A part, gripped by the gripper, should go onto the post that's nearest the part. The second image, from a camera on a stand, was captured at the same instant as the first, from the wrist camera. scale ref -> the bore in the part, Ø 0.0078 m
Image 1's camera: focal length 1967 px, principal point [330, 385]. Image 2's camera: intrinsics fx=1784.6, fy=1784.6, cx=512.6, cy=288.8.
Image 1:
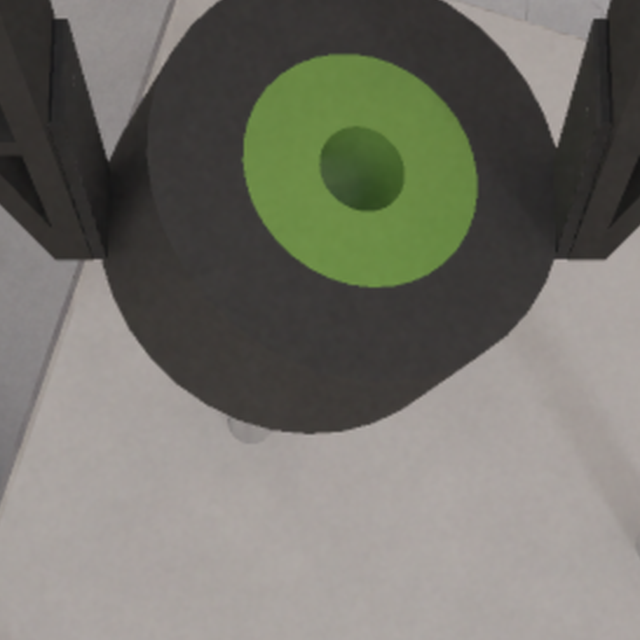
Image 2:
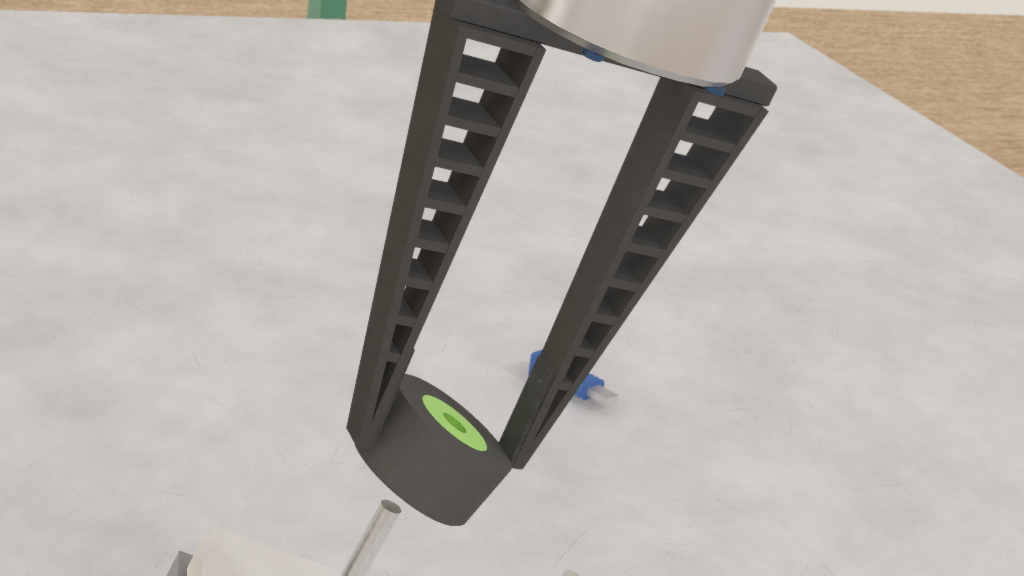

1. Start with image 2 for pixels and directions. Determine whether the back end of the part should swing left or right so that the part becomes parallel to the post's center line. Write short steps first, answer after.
Leading end at [408, 477]
10 mm back along its center line: [432, 449]
If it were straight, that would be at [425, 446]
The difference has a component of 7.3 px right
At about 3.86 px/mm, that's 7.3 / 3.86 = 1.9 mm
Its back end leans asin(1.9 / 10) = 11° that way, so its leading end points left
Final answer: Left
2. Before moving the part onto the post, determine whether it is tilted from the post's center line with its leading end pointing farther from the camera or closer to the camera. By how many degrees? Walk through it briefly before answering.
Leading end at [408, 477]
10 mm back along its center line: [432, 449]
If it were straight, that would be at [425, 446]
The difference has a component of 1.9 px farther from the camera
At about 1.53 px/mm, that's 1.9 / 1.53 = 1.2 mm
Its back end leans asin(1.2 / 10) = 7° that way, so its leading end points closer to the camera
Final answer: Closer, 7°
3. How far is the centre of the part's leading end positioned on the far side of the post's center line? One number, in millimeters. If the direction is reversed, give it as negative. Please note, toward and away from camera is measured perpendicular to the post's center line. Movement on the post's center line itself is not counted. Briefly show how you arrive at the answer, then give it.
Image 2: leading end at [408, 477], post at [391, 506]
Image 1: leading end at [293, 242], post at [291, 263]
Let g be the gap along the axis, d the offset away from image 2's camera, and s the offset to the right in image 2
s ≈ 0.2 mm
In image 2 it looks 8.7 mm out along the axis: 0.9 g + 0.43 d = 8.7
In image 1 it looks 2.0 mm out along the axis: 0.35 g + 0.88 d - 0.33 s = 2.0
Solving: g = 10.5 mm, d = -1.8 mm
Final answer: -1.8
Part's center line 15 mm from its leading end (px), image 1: [346, 186]
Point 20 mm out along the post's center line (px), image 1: [311, 189]
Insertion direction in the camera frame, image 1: [-0.11, 0.28, 0.95]
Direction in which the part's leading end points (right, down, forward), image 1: [-0.33, 0.26, 0.91]
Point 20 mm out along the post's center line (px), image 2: [425, 445]
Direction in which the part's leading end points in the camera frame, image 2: [-0.63, 0.75, 0.17]
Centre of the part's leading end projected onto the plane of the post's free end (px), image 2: [390, 509]
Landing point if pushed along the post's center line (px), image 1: [283, 278]
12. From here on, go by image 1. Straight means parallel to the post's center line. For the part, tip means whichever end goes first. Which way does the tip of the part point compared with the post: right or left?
Left
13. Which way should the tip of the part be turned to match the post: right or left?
Right
